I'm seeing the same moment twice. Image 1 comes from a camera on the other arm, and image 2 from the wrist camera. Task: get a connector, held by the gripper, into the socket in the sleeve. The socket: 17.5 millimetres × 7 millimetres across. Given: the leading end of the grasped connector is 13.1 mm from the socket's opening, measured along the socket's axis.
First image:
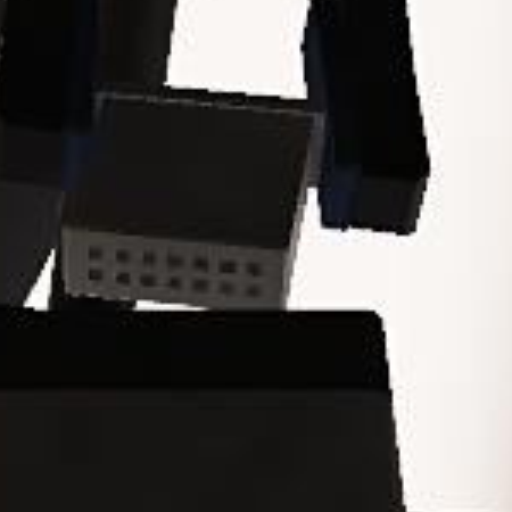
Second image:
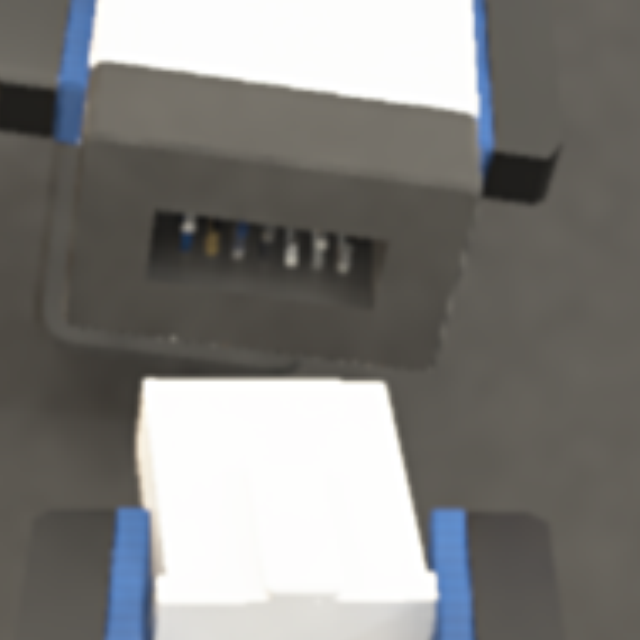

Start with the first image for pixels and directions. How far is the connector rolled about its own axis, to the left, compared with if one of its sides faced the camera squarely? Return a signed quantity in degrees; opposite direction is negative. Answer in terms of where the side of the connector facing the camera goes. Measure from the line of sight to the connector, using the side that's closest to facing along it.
11

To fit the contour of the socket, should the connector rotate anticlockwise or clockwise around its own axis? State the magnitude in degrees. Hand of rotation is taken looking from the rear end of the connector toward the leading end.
clockwise, 1°

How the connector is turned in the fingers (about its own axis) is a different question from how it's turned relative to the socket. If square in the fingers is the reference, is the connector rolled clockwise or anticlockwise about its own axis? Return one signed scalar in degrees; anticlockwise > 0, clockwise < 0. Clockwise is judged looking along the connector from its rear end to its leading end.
-8

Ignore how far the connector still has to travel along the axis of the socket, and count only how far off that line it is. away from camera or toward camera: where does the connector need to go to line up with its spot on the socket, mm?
away from camera, 2.9 mm

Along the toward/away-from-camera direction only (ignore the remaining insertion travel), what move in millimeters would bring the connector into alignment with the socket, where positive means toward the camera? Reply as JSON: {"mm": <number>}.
{"mm": -2.9}

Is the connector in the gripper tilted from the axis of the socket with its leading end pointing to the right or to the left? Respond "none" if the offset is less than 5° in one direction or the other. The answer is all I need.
left
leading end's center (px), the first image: (174, 272)
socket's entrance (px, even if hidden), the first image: (170, 412)
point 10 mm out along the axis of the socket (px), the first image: (170, 328)
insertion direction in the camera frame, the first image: [0.00, 0.67, -0.74]
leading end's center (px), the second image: (258, 411)
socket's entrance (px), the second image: (266, 260)
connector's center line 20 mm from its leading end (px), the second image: (295, 629)
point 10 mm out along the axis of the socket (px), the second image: (262, 352)
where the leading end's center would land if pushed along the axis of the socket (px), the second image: (263, 290)
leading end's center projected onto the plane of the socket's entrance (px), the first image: (174, 381)
